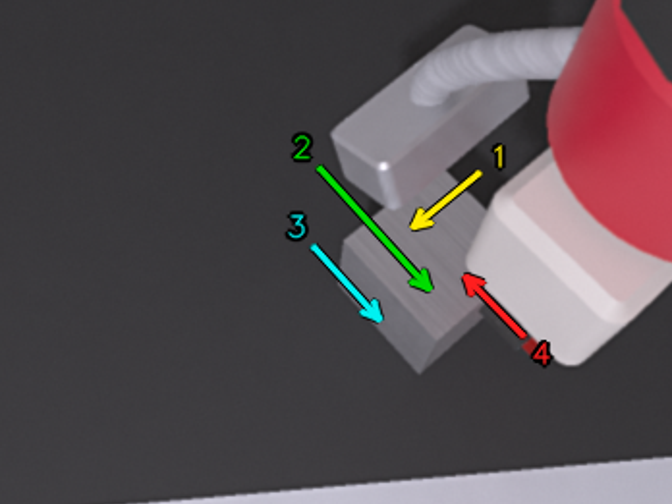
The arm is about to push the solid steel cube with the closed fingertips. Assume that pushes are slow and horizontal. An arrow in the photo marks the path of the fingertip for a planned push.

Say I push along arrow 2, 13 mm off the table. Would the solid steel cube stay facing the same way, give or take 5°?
Yes.
